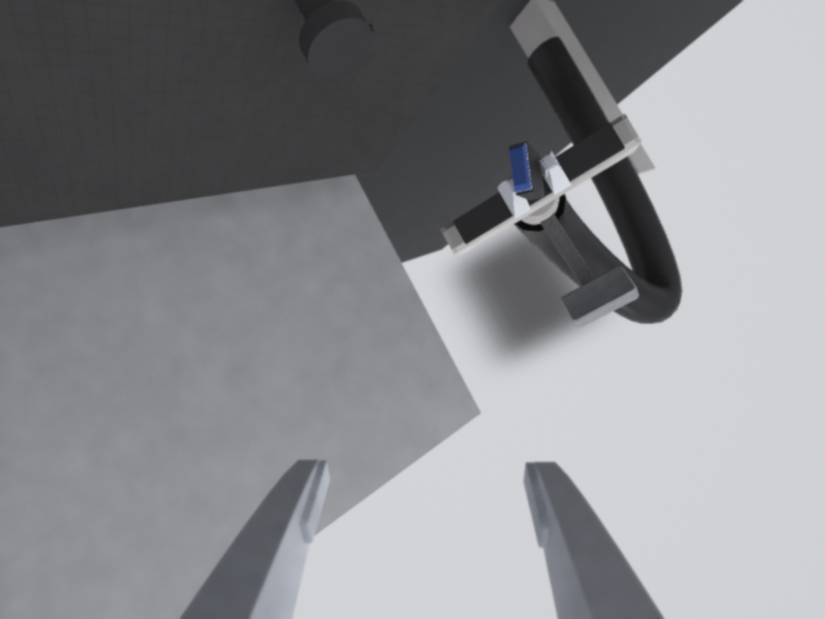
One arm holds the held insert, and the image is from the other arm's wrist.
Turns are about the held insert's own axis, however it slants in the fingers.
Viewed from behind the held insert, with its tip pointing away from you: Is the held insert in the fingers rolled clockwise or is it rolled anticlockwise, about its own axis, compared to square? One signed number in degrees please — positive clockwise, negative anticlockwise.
-22
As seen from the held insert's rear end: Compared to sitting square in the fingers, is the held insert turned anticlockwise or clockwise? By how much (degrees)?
Anticlockwise, 22°
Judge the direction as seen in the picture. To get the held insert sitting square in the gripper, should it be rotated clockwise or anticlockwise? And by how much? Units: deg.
Anticlockwise, 22°
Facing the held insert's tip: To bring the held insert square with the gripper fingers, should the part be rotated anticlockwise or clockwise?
Anticlockwise
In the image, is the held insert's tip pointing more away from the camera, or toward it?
Toward
